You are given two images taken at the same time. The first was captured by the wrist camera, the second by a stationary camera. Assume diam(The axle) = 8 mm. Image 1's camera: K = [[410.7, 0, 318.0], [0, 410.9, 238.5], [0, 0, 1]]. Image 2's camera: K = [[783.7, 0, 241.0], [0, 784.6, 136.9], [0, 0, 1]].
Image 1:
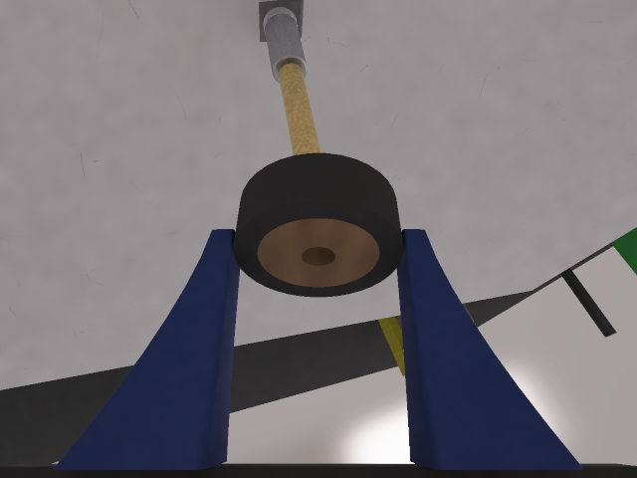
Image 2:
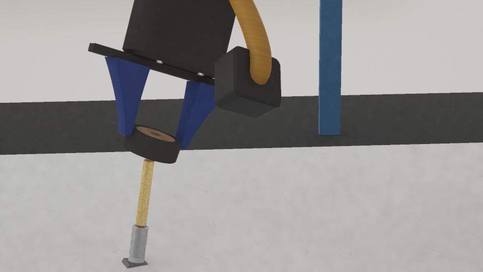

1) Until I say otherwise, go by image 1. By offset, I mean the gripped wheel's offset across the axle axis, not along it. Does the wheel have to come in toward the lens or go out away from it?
in
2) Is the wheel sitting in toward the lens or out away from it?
out
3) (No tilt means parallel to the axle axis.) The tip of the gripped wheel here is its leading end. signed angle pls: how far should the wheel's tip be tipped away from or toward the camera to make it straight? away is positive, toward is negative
-7°
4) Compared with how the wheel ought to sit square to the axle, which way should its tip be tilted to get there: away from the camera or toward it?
Toward it
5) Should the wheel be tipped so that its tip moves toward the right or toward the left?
Its tip should move toward the left.
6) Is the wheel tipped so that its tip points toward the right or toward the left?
Its tip points toward the right.
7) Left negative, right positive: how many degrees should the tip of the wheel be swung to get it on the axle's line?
-9°
